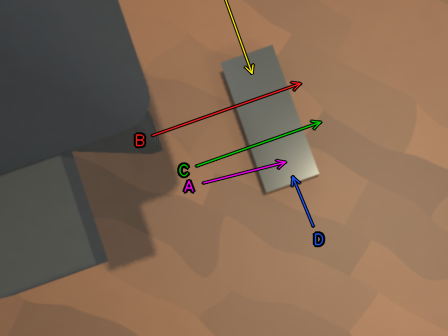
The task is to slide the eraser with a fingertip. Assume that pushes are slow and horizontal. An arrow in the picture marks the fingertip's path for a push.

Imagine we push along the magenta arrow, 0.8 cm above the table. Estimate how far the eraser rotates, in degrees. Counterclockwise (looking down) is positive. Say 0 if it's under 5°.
23
